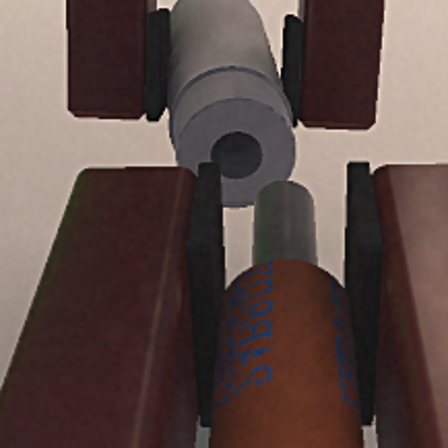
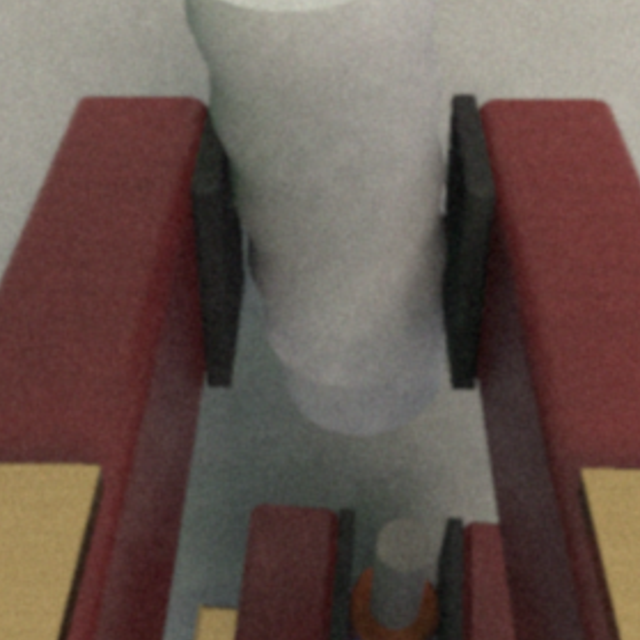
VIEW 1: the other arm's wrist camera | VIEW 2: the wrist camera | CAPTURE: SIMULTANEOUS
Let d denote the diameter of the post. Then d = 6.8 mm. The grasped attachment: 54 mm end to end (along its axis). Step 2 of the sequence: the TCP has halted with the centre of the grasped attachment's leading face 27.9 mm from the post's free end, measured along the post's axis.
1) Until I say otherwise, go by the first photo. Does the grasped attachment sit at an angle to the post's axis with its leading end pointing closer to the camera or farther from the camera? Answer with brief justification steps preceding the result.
Leading end at (236, 155)
50 mm back along its center line: (214, 38)
If it were straight, that would be at (246, 31)
The difference has a component of 6.9 px farther from the camera
At about 5.28 px/mm, that's 6.9 / 5.28 = 1.3 mm
Its back end leans asin(1.3 / 50) = 1° that way, so its leading end points closer to the camera
Final answer: closer
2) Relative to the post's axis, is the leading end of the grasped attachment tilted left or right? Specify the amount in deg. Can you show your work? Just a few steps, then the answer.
Leading end at (236, 155)
50 mm back along its center line: (214, 38)
If it were straight, that would be at (246, 31)
The difference has a component of 31.9 px left
At about 5.49 px/mm, that's 31.9 / 5.49 = 5.8 mm
Its back end leans asin(5.8 / 50) = 7° that way, so its leading end points right
Final answer: right, 7°
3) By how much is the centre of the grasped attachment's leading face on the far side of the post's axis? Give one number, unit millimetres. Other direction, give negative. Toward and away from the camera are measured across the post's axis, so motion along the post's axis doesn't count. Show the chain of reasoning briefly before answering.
The first photo: leading end at (236, 155), post at (284, 206)
The second photo: leading end at (363, 366), post at (404, 544)
Let g be the gap along the axis, d the offset away from the first photo's camera, and s the offset to the right in the first photo
s ≈ -6.2 mm
In the first photo it looks 7.2 mm out along the axis: 0.5 g - 0.87 d - 0.05 s = 7.2
In the second photo it looks 17.3 mm out along the axis: 0.4 g + 0.9 d + 0.16 s = 17.3
Solving: g = 27.7 mm, d = 8.0 mm
Final answer: 8.0
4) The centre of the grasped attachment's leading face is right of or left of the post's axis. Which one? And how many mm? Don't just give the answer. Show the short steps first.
Leading end at (236, 155), post at (284, 206)
Gap along the axis ≈ 27.9 mm
Pushed straight on, it lands at (228, 263)
Its miss has a component of 53.7 px left
Scale that way ≈ 8.68 px/mm
Offset = 53.7 / 8.68 = 6.2 mm
Final answer: left, 6.2 mm
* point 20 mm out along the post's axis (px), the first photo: (283, 130)
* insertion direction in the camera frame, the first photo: [-0.01, 0.56, -0.83]
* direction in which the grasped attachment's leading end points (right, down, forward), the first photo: [0.11, 0.54, -0.84]
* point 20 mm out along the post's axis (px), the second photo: (417, 469)
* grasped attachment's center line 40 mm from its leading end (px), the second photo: (324, 86)
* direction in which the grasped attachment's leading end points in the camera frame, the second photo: [0.10, 0.64, 0.76]
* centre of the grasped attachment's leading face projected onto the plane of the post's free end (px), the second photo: (354, 483)
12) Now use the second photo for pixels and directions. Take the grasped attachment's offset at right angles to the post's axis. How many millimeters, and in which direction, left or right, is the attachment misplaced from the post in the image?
7.0 mm, left
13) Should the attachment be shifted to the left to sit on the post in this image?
No
